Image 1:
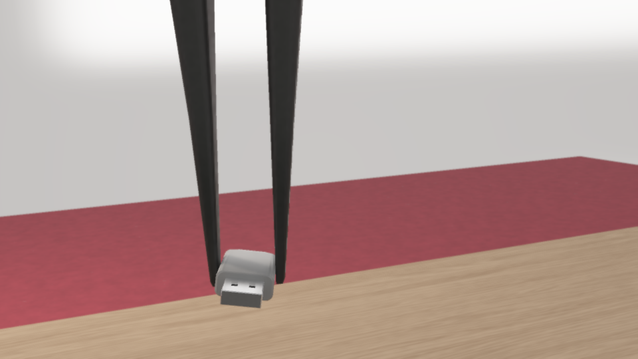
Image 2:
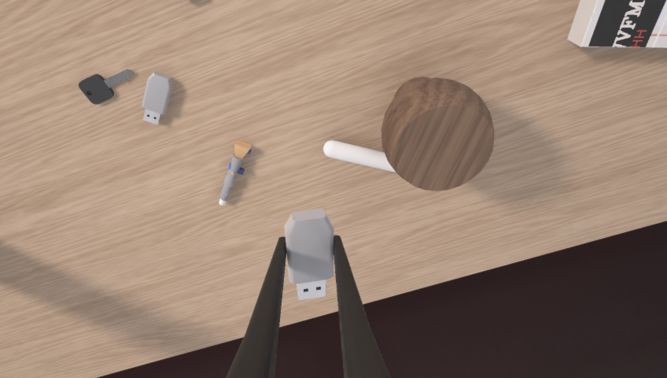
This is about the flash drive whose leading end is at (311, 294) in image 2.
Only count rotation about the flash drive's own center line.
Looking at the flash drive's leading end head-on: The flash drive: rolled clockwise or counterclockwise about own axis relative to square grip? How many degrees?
9 degrees clockwise
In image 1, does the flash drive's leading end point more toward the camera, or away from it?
toward
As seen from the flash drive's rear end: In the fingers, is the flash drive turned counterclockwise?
yes
